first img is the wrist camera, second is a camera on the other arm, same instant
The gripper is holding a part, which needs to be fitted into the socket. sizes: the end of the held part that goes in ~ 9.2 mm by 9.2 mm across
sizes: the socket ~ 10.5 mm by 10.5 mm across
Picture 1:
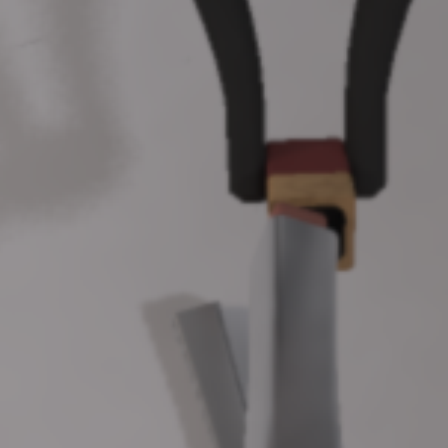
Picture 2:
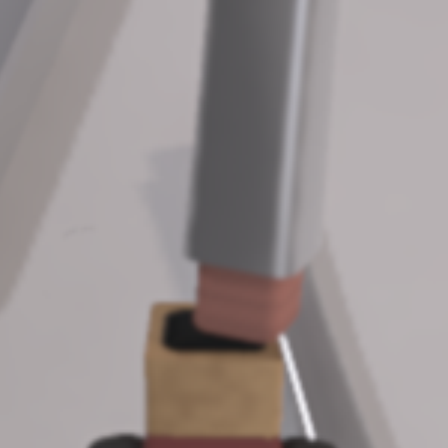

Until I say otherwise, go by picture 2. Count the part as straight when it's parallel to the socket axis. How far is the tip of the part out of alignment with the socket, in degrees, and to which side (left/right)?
3 degrees, left
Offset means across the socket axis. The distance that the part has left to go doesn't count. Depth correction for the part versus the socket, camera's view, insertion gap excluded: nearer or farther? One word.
farther
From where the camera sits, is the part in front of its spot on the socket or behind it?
in front
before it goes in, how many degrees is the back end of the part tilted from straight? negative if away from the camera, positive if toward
-2°
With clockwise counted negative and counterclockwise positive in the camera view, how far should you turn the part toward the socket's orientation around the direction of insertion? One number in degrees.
+21°
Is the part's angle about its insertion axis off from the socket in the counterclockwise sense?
No.
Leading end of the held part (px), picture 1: (293, 230)
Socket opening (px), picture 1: (312, 235)
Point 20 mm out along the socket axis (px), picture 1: (321, 298)
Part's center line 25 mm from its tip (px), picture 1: (292, 316)
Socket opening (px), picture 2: (214, 330)
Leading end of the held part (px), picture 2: (247, 320)
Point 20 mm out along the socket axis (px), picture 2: (216, 148)
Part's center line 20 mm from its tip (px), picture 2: (263, 130)
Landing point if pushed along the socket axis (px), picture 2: (246, 340)
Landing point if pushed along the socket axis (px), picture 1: (292, 223)
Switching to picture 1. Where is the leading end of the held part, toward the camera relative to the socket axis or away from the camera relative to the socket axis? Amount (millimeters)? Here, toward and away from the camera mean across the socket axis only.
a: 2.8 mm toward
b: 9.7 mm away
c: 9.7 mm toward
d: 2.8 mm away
a
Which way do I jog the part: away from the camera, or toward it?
away
